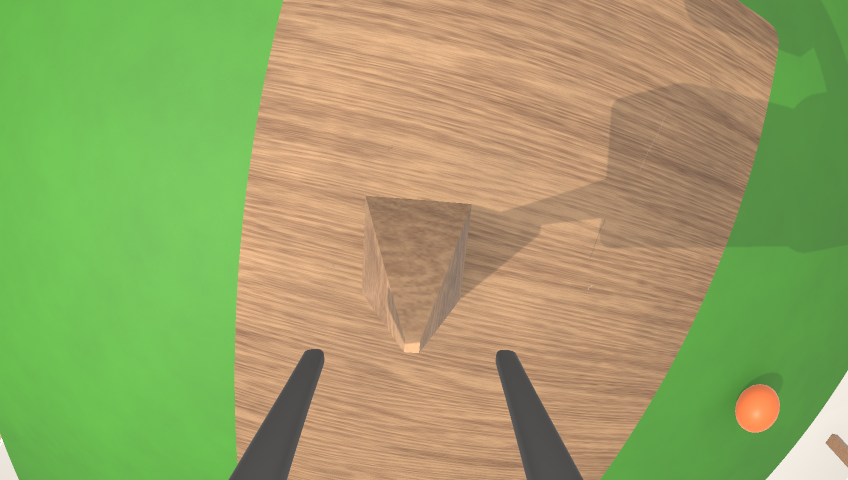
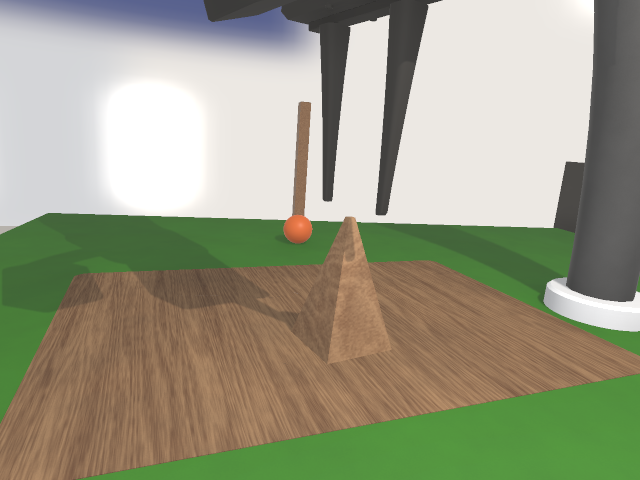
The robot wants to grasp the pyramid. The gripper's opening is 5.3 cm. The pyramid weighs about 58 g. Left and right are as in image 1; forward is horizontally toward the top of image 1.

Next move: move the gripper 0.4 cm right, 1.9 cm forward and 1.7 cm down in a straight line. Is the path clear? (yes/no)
yes
